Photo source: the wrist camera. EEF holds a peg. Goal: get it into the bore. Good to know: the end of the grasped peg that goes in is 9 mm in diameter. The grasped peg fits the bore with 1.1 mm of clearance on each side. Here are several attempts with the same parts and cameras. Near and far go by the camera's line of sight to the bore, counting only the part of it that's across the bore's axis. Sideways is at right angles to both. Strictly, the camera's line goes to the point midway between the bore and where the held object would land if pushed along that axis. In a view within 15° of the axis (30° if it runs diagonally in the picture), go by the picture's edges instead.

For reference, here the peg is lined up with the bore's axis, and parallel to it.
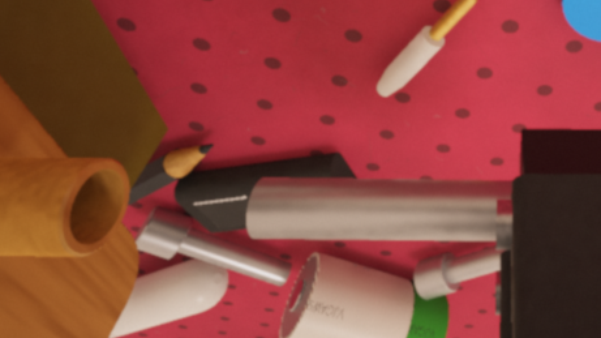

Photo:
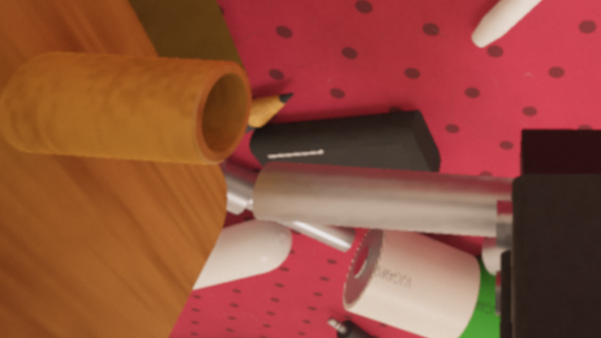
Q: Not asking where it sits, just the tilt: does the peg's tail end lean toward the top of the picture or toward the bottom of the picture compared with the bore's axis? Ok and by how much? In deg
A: 0°

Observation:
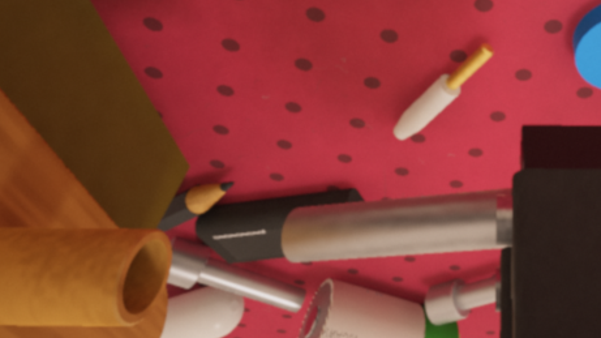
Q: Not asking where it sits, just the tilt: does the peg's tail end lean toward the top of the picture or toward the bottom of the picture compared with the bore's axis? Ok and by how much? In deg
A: up, 4°

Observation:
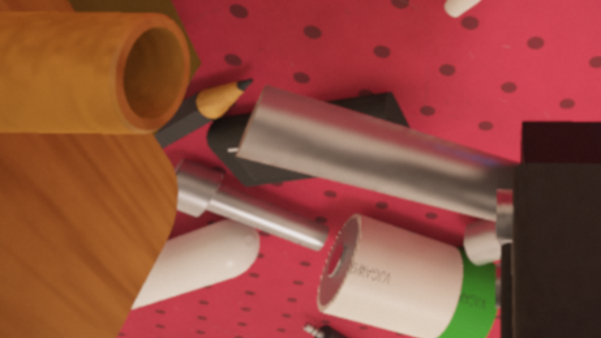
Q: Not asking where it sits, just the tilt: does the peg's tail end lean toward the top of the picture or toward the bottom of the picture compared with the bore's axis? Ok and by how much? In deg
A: down, 17°

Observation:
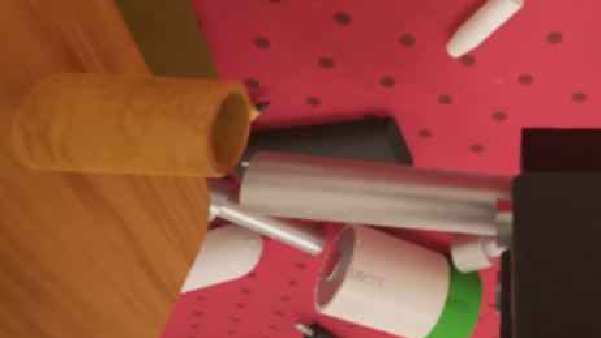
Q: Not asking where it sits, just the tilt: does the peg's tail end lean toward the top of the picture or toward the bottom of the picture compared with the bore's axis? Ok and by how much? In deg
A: down, 3°

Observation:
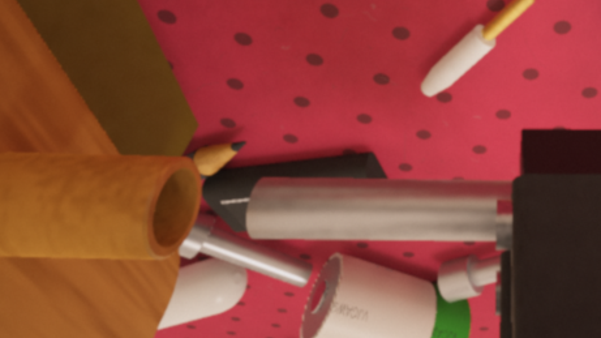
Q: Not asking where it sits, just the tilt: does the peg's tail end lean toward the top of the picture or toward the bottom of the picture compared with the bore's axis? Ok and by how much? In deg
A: up, 1°
